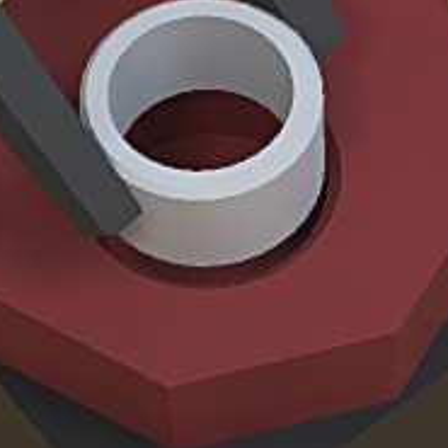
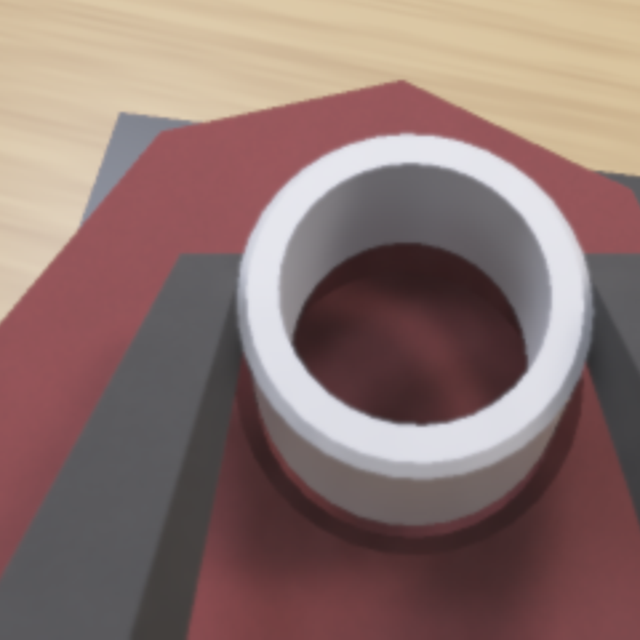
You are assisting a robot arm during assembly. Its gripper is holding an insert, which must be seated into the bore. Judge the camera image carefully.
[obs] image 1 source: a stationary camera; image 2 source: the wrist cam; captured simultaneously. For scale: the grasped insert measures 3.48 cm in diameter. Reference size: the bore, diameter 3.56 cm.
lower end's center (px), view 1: [206, 164]
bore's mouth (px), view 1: [207, 173]
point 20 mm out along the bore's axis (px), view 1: [201, 97]
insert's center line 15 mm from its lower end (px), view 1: [201, 108]
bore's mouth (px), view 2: [408, 358]
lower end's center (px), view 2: [408, 353]
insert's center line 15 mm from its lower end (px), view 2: [413, 299]
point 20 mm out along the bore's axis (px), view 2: [413, 287]
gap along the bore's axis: 2.3 mm
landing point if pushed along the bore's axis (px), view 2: [408, 360]
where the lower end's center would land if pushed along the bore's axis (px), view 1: [206, 172]

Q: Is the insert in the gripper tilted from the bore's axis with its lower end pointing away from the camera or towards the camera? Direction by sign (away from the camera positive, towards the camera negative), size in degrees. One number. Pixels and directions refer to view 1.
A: 0

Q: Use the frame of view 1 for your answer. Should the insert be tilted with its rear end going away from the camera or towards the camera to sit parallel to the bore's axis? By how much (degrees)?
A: 0°

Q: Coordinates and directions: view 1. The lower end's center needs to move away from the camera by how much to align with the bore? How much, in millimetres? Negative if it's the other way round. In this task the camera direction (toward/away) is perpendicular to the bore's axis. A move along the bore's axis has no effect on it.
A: -0.1

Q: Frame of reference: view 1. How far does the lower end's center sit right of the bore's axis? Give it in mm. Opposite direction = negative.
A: -0.1

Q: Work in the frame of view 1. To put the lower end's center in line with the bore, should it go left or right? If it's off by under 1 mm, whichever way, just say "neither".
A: neither
